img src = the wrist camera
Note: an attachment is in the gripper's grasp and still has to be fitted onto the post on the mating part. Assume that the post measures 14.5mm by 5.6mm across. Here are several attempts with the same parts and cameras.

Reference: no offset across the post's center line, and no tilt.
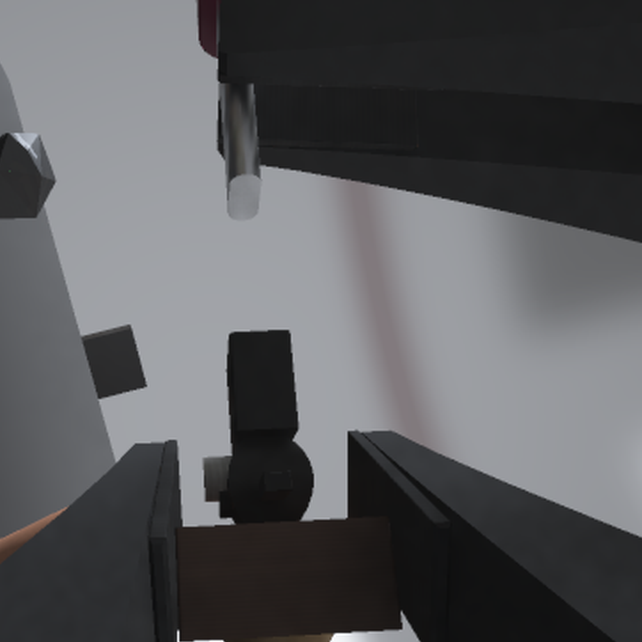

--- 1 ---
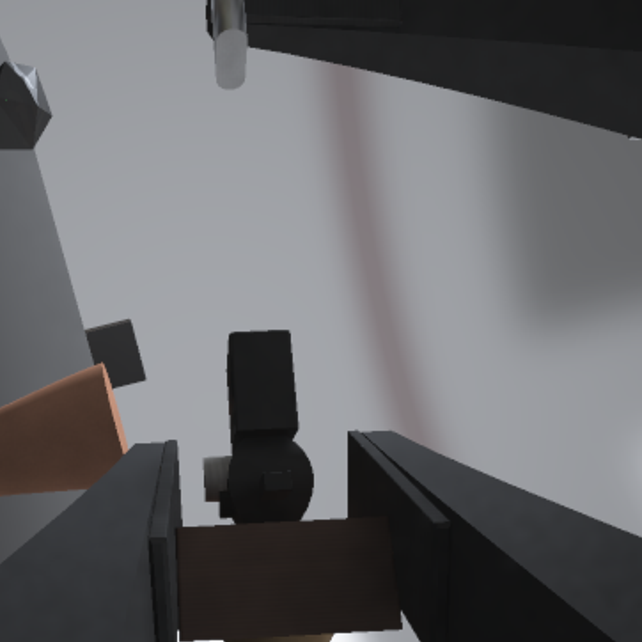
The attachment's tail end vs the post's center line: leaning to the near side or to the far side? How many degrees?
0°
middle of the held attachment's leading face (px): (255, 351)
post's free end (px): (231, 61)

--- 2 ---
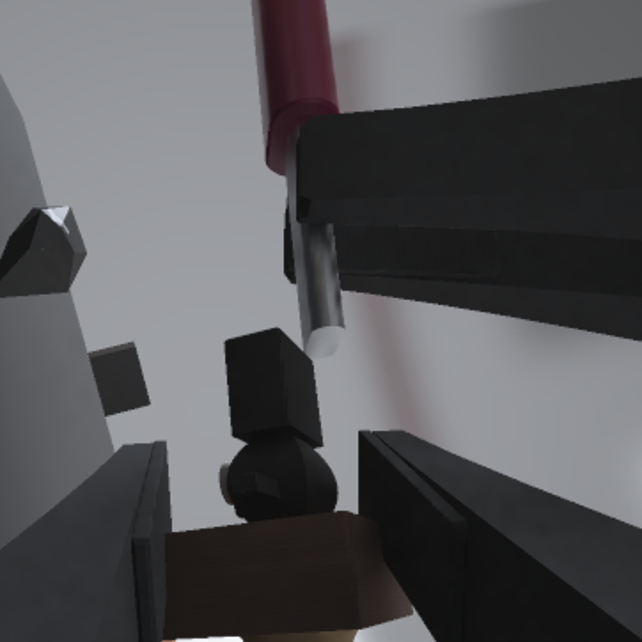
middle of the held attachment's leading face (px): (270, 350)
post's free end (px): (323, 343)

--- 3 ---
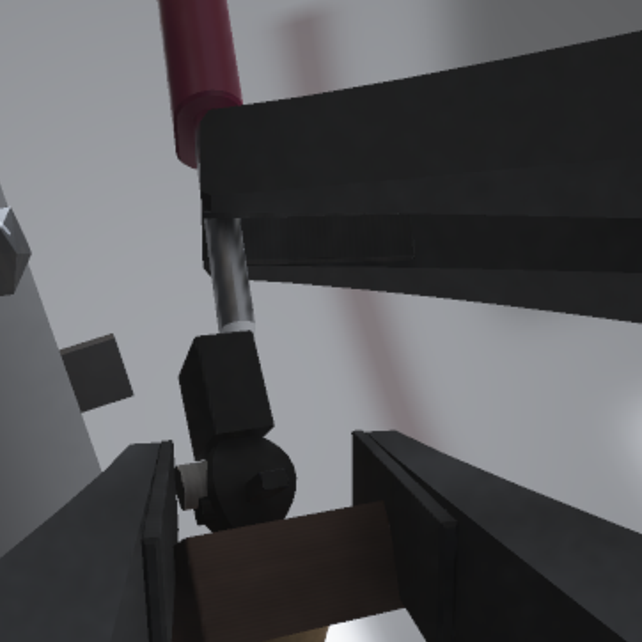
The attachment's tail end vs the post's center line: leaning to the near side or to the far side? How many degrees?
1° to the far side
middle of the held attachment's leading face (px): (212, 354)
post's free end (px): (237, 338)

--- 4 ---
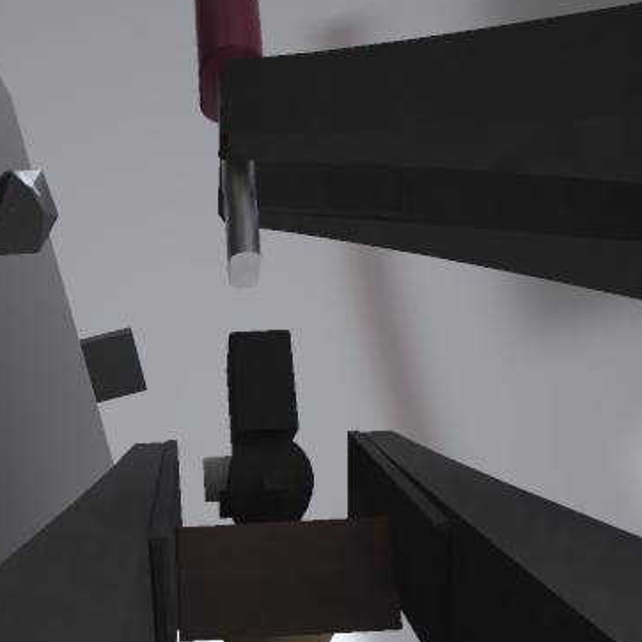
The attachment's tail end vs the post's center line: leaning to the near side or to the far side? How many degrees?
0°
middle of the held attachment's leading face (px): (255, 351)
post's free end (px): (244, 271)

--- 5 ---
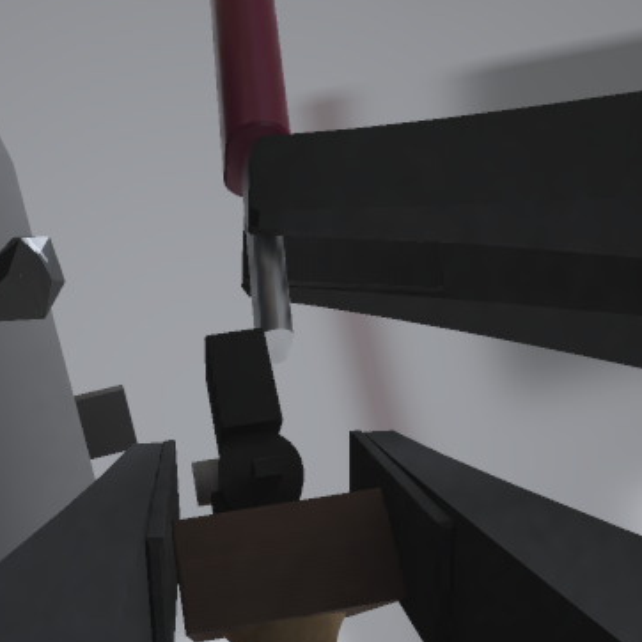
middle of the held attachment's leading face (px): (232, 355)
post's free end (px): (274, 348)
